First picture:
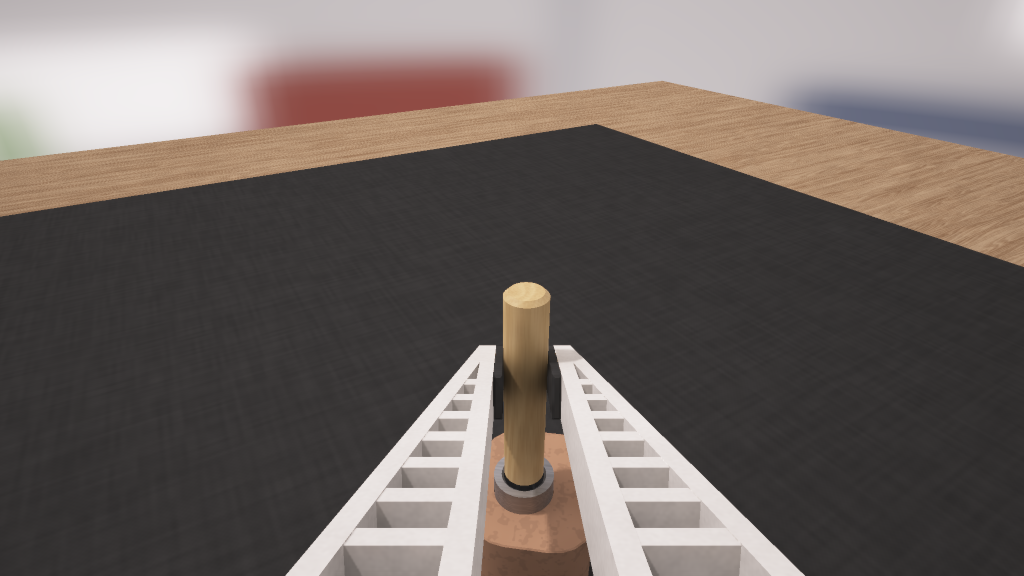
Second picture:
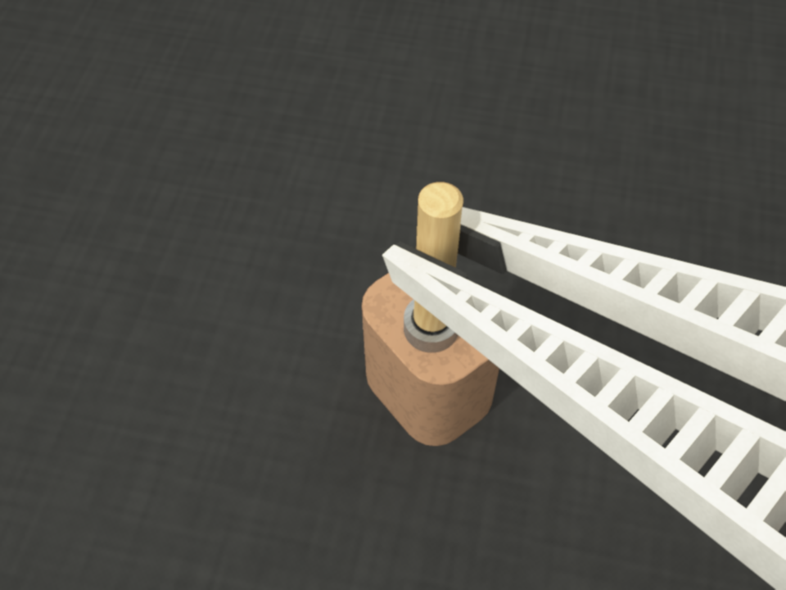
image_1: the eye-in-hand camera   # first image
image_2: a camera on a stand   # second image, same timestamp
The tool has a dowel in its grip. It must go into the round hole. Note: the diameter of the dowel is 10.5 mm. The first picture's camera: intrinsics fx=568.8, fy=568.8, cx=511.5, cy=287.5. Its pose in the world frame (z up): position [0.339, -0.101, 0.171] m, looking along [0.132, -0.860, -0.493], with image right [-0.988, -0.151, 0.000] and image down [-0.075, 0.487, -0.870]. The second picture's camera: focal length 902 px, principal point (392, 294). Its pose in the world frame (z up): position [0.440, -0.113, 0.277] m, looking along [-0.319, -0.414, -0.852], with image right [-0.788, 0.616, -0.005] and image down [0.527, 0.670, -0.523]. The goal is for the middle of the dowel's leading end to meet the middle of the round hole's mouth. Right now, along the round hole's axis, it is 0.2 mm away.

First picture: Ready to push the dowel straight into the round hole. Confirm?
Yes. It's lined up and straight, so guide it straight in.
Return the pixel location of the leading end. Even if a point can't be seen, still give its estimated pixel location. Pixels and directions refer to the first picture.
(523, 472)
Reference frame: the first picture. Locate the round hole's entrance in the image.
(523, 473)
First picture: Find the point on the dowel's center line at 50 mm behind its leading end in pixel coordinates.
(526, 316)
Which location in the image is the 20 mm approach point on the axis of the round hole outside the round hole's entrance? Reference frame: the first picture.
(524, 417)
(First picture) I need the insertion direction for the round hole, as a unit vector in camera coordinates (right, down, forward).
[0.00, 0.87, 0.49]
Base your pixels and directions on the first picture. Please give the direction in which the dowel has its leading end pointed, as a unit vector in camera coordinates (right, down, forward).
[0.00, 0.87, 0.50]
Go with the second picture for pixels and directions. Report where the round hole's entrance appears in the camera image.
(431, 317)
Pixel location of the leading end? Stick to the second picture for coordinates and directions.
(431, 317)
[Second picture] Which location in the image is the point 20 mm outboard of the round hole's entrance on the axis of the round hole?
(434, 280)
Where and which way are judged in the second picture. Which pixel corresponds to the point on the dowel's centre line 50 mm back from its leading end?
(439, 213)
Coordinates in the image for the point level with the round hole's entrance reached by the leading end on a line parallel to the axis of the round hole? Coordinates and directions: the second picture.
(431, 317)
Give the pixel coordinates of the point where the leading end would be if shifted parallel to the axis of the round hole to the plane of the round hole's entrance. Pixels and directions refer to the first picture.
(523, 473)
